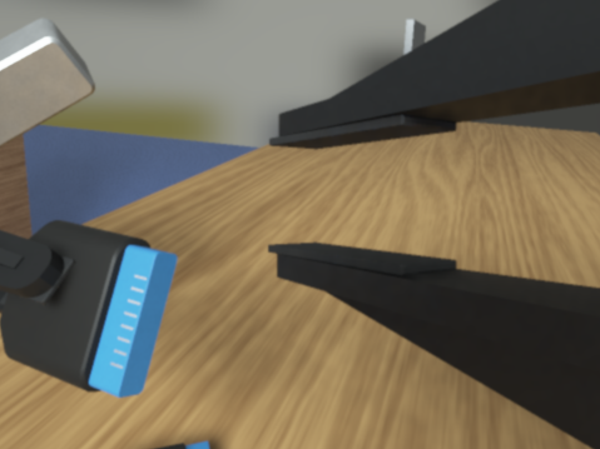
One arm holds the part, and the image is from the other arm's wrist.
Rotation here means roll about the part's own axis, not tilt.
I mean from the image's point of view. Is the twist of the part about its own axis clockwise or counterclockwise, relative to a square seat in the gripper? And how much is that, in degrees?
Counterclockwise, 25 deg

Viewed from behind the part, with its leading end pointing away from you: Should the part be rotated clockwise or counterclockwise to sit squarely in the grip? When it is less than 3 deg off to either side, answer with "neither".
Counterclockwise

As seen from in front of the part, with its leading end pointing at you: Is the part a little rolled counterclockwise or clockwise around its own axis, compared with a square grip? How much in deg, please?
Counterclockwise, 25 deg
